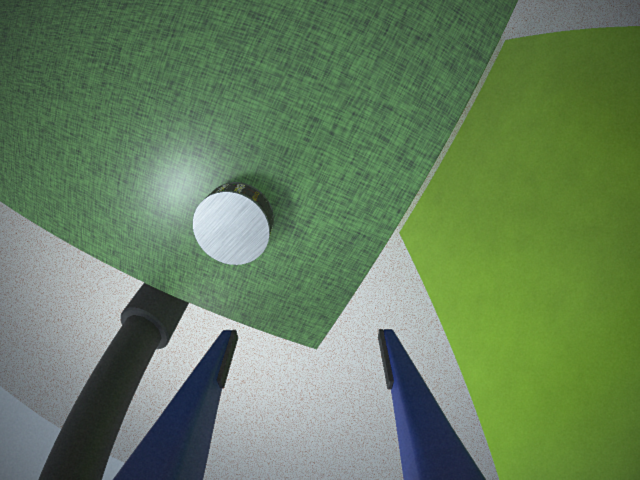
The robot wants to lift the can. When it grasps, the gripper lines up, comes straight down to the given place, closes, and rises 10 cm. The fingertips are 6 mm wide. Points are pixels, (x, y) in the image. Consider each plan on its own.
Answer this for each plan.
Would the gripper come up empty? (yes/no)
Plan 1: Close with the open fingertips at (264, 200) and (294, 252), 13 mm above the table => yes
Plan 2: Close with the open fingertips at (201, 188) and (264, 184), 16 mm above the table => yes
